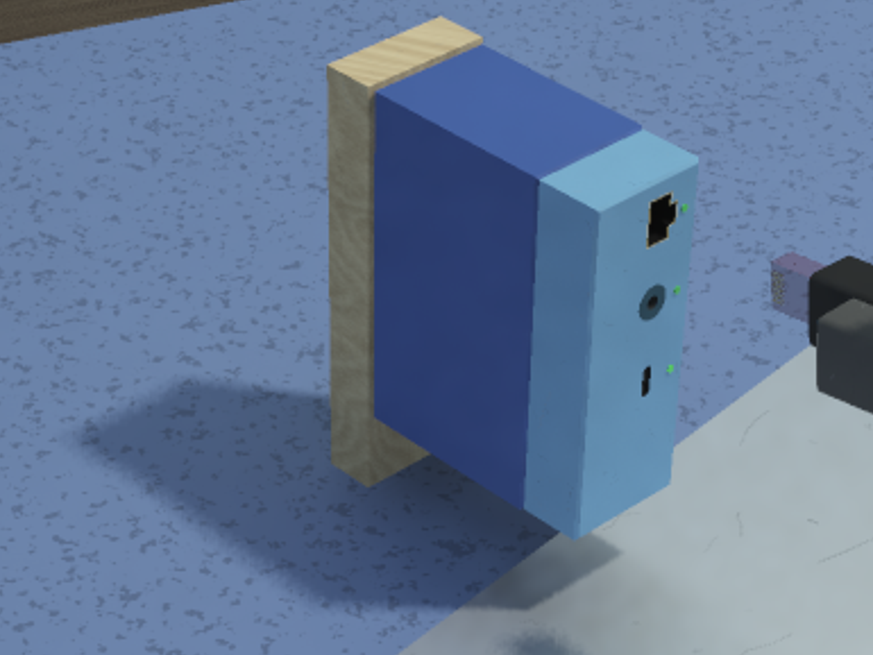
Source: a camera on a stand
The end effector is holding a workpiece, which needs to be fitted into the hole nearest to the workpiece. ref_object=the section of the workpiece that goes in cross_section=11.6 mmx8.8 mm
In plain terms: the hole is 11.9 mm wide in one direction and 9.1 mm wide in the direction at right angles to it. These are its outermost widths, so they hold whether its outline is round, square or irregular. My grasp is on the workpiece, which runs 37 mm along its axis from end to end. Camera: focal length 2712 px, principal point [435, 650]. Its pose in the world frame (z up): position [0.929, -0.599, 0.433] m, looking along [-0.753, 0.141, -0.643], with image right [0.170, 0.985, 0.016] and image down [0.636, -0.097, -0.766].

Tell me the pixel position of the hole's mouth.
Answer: [659, 220]

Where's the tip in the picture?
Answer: [781, 279]

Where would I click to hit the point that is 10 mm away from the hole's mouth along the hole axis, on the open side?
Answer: [690, 237]

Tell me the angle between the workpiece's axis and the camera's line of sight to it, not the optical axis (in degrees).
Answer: 50.5

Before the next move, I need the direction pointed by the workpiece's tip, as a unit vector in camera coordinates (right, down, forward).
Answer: [-0.63, -0.39, 0.67]

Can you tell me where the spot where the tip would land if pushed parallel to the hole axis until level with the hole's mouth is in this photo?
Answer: [659, 215]

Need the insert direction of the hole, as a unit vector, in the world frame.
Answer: [-0.83, -0.55, 0.00]

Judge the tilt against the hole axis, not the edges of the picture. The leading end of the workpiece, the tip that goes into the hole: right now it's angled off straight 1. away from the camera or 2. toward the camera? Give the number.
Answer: 1

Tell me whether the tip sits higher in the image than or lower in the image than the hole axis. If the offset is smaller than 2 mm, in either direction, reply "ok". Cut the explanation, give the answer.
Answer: ok

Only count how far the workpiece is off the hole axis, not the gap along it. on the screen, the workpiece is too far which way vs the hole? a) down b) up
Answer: b

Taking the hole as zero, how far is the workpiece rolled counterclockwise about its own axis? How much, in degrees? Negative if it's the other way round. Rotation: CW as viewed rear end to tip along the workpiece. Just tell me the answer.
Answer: 0.9

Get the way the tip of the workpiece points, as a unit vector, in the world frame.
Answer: [-0.86, -0.49, -0.14]

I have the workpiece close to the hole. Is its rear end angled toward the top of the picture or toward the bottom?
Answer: Top

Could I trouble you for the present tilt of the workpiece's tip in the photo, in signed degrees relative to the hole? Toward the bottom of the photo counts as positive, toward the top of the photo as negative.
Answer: +3.9°

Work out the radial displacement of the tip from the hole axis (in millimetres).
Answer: 1.4
